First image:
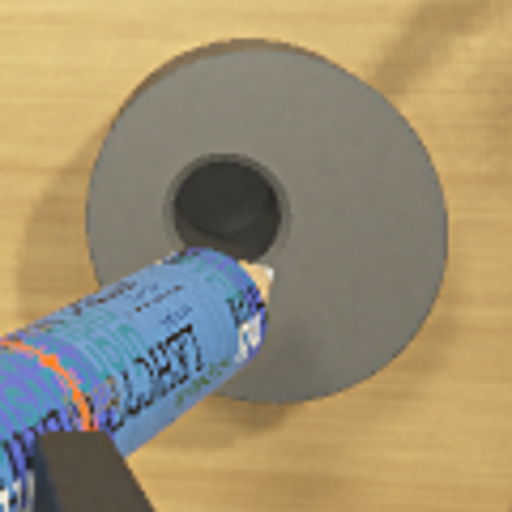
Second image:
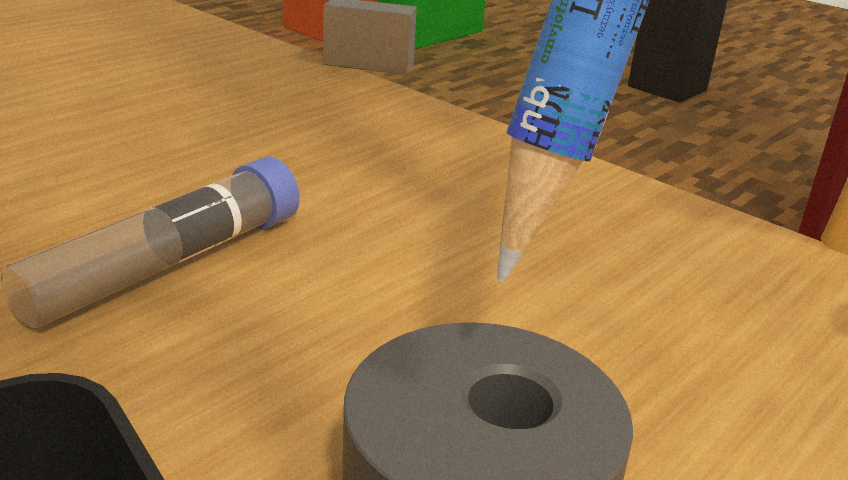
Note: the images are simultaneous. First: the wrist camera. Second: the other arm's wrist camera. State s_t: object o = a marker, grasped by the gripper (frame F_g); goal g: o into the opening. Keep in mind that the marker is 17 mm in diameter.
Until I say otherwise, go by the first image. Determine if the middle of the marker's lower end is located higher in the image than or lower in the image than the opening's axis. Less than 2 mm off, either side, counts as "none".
lower
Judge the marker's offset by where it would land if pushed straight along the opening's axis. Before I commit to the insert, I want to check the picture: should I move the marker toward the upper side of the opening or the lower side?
Move it toward the upper side in the picture.
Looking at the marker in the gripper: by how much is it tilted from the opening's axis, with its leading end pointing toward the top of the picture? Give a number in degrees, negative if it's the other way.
0
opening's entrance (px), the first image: [226, 215]
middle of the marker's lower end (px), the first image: [267, 272]
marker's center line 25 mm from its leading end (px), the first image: [212, 307]
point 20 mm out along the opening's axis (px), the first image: [230, 238]
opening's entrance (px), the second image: [511, 394]
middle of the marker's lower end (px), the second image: [500, 280]
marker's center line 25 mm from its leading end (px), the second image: [542, 161]
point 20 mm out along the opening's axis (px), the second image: [522, 319]
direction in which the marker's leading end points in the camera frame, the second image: [-0.30, 0.92, 0.23]
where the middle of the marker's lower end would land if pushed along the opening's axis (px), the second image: [486, 398]
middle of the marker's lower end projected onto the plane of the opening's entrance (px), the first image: [256, 233]
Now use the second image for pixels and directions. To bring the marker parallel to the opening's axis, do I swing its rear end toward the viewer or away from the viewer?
toward
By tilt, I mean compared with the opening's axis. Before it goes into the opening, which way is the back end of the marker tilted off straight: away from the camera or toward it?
The back end is tilted 17° away from the camera.
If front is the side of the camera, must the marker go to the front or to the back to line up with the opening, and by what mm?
To the back, 3 mm.
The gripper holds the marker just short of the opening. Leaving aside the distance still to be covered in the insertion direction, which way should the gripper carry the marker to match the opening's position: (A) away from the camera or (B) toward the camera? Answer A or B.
A
